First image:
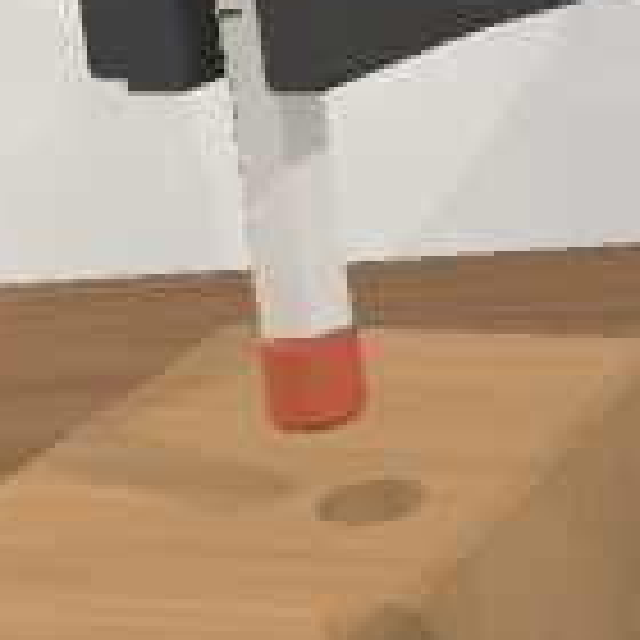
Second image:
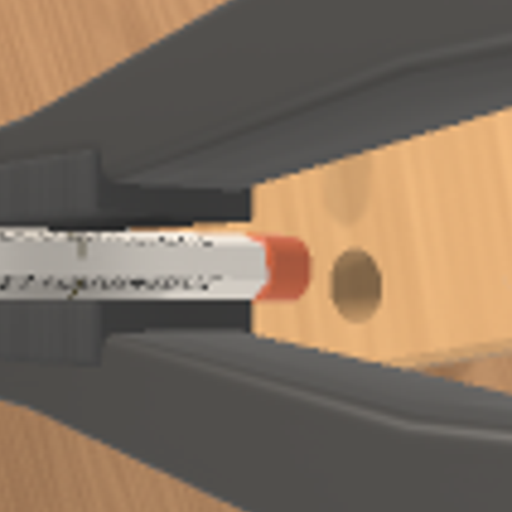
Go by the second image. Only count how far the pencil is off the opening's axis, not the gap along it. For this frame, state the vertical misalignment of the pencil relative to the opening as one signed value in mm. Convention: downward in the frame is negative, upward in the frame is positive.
+3.1 mm
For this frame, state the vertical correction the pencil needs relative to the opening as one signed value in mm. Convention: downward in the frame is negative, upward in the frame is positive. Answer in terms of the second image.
-3.1 mm
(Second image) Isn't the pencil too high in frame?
Yes
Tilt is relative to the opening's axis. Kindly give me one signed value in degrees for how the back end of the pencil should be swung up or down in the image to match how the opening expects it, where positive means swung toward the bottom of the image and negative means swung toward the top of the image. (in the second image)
+3°
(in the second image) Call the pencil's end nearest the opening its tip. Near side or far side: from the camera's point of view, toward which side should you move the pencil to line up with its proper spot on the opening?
Near side
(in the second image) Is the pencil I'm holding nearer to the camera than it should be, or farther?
It's farther than it should be.
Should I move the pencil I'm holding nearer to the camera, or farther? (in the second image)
I should move it nearer.
